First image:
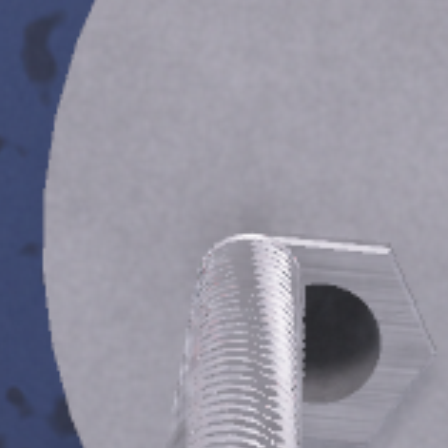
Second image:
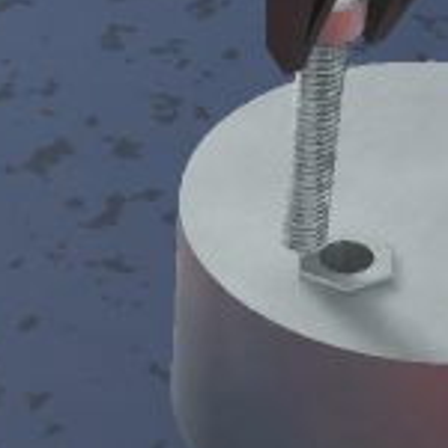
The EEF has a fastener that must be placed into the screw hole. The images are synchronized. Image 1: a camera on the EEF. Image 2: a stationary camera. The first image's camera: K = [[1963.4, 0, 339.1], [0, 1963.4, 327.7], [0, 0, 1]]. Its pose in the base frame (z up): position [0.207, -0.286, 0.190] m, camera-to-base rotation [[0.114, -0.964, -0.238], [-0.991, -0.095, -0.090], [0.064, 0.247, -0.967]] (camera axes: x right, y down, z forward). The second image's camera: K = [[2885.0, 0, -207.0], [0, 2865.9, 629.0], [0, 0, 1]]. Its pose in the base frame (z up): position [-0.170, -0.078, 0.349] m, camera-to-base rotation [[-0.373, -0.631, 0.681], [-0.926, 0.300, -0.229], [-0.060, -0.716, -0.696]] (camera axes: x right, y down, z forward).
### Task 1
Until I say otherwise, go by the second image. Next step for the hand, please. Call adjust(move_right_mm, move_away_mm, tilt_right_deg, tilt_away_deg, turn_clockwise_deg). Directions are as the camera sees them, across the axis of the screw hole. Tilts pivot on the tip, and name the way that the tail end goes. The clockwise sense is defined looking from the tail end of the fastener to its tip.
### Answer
adjust(7.5, -1.0, -1, 6, 0)
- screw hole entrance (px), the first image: (319, 344)
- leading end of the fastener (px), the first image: (249, 281)
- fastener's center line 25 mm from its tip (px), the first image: (238, 408)
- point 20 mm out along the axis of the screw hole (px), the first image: (335, 421)
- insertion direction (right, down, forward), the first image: [-0.06, -0.25, 0.97]
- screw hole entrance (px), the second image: (346, 257)
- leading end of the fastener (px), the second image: (303, 239)
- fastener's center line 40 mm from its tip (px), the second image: (322, 55)
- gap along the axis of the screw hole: 2.4 mm
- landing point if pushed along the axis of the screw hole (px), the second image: (302, 251)
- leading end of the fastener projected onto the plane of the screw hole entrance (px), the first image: (249, 274)
